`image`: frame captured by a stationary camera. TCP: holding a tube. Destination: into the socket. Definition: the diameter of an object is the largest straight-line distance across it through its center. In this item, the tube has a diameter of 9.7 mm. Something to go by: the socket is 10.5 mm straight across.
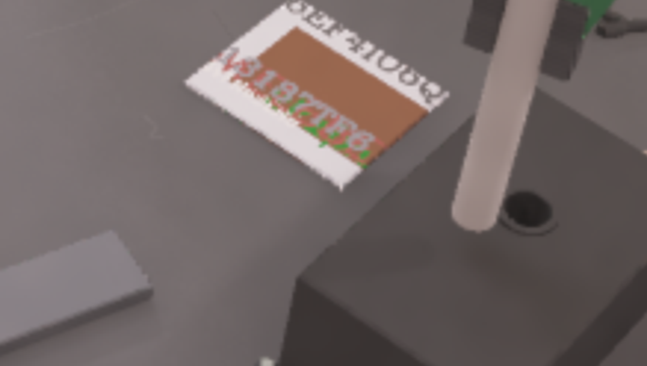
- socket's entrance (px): (527, 208)
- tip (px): (474, 214)
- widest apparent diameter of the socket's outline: 48 px
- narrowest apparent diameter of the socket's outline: 34 px
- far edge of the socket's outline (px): (532, 191)
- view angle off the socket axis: 44°
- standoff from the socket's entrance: 8.8 mm
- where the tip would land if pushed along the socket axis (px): (466, 240)
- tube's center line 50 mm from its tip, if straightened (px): (523, 48)

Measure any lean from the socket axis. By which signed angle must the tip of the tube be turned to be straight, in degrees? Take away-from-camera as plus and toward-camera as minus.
+2°

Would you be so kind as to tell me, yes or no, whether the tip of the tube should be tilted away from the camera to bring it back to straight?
Yes

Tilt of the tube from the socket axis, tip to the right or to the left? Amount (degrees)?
right, 1°

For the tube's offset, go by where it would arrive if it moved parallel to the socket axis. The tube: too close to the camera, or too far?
Too close

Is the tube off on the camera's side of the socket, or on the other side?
the camera's side
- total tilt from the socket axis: 2°
